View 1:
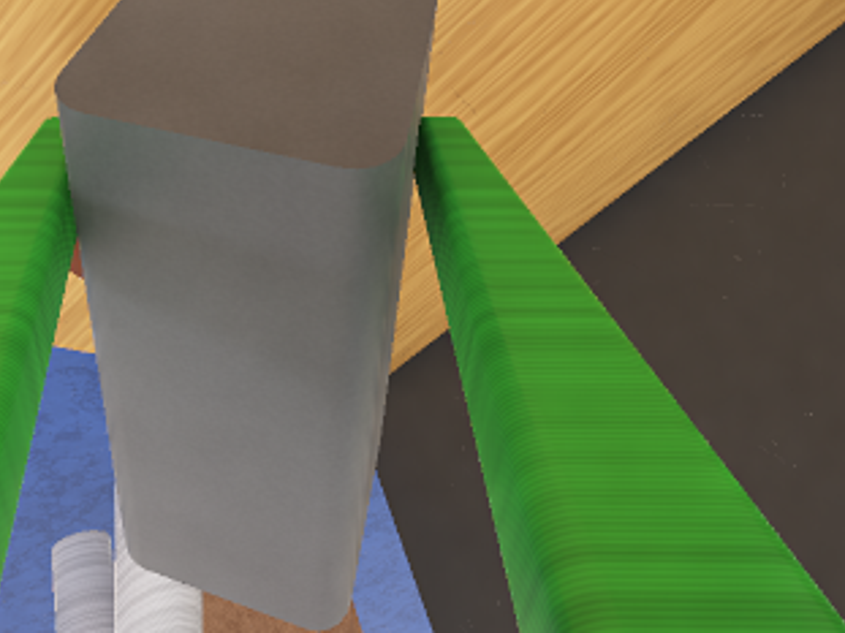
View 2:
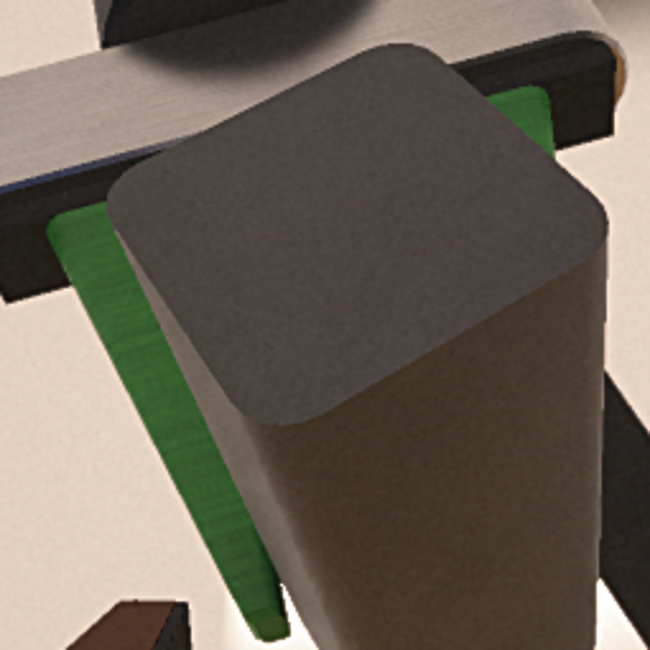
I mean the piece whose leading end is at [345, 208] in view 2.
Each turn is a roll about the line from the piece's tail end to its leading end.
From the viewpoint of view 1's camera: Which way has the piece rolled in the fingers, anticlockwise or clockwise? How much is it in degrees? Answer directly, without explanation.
17° clockwise
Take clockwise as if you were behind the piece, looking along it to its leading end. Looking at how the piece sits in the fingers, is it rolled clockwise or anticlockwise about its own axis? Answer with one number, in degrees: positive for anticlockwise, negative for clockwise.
-17
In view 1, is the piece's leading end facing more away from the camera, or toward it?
away
